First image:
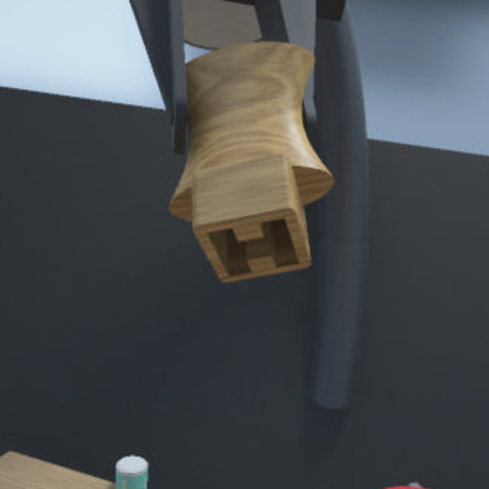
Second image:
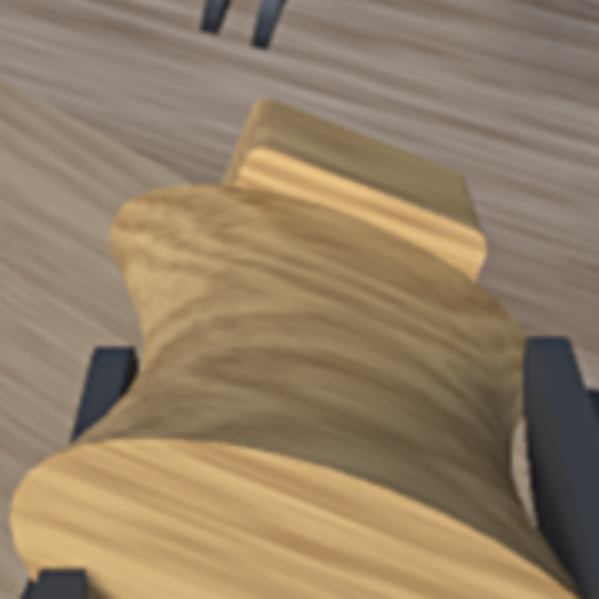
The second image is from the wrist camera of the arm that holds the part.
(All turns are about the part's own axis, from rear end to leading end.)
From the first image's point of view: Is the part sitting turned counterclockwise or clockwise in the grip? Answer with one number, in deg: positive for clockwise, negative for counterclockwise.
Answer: -24
